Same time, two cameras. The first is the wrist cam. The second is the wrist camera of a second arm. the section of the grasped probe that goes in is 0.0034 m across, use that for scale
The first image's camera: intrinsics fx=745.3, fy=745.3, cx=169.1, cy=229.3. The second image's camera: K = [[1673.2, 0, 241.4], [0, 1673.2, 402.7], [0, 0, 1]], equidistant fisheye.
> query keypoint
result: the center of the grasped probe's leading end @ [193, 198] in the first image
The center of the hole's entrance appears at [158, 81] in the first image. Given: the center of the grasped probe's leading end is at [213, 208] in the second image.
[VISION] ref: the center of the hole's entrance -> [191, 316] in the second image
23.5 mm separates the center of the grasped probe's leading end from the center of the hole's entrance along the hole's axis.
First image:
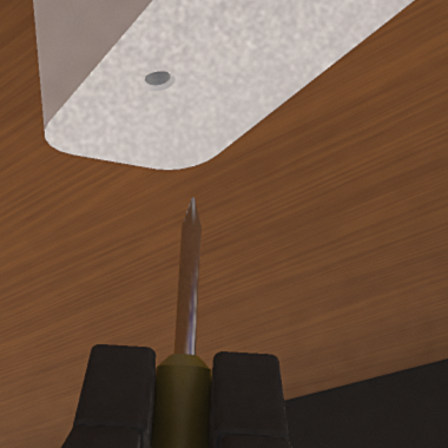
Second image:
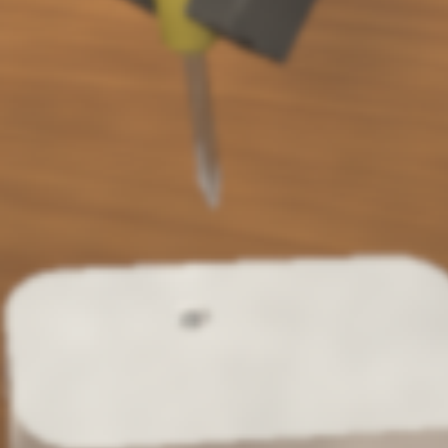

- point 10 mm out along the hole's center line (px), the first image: [165, 129]
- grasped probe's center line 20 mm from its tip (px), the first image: [186, 315]
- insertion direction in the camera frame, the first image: [-0.14, -0.92, 0.38]
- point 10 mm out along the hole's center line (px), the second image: [195, 267]
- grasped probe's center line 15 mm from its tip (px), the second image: [202, 119]
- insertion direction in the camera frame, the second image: [-0.08, 0.71, 0.70]
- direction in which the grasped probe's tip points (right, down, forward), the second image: [0.10, 0.78, 0.62]
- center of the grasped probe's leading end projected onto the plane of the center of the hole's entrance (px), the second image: [202, 325]
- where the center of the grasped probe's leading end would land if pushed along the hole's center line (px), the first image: [173, 79]
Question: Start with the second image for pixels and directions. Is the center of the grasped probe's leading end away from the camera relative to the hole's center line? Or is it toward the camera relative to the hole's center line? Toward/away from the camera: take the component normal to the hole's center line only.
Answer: toward
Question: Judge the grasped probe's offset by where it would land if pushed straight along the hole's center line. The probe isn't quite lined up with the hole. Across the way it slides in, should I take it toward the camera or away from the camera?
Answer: away
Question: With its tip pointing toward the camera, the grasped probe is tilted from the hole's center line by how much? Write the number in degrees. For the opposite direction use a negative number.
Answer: 6
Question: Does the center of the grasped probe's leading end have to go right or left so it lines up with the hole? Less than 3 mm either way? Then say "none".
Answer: none
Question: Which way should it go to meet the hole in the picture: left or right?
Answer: Left
